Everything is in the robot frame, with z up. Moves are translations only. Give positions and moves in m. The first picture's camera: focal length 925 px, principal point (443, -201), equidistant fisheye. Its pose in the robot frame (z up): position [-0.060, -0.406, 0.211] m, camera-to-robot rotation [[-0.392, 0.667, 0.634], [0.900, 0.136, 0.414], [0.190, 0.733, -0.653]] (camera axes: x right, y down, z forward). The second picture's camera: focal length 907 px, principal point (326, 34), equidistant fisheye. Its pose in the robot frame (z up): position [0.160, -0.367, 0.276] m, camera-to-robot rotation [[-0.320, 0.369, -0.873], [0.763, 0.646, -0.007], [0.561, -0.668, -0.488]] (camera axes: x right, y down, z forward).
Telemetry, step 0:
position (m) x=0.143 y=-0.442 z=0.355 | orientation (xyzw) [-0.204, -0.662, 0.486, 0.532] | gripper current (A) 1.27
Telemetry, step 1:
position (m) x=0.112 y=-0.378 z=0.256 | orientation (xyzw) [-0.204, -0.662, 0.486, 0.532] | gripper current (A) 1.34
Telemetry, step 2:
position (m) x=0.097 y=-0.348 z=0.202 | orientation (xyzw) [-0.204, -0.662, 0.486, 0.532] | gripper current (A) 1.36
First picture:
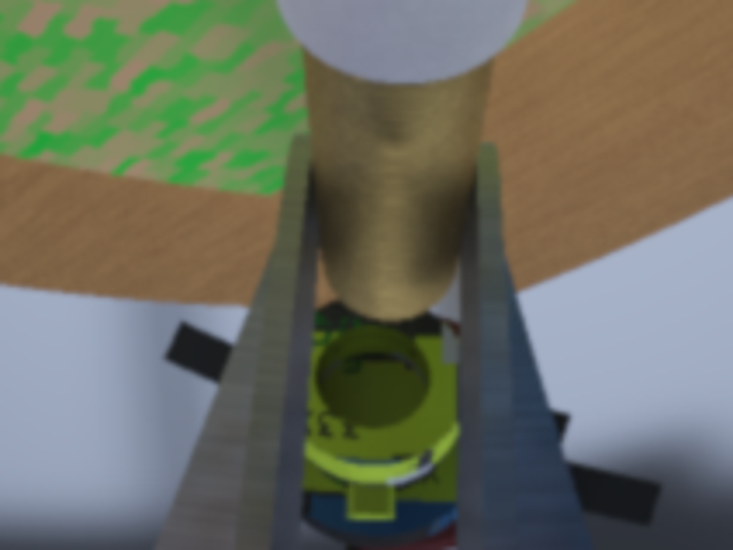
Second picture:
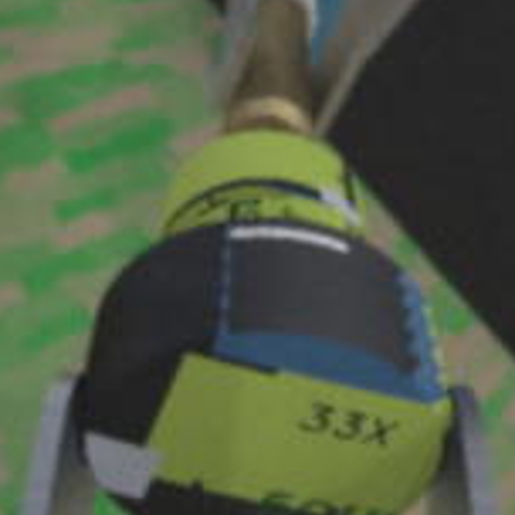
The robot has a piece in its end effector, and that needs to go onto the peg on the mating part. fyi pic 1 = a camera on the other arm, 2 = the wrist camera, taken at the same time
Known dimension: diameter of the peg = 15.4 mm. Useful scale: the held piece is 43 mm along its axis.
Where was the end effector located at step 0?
x=0.143 y=-0.442 z=0.355
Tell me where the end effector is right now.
x=0.097 y=-0.348 z=0.202
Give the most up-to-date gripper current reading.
1.36 A
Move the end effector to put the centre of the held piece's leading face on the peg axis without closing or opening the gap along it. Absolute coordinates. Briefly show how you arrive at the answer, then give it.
Now at x=0.097 y=-0.348 z=0.202
Move by x=0.000 y=0.003 z=-0.005
x: 0.097 + 0.000 = 0.097
y: -0.348 + 0.003 = -0.345
z: 0.202 - 0.005 = 0.197
Answer: x=0.097 y=-0.345 z=0.197
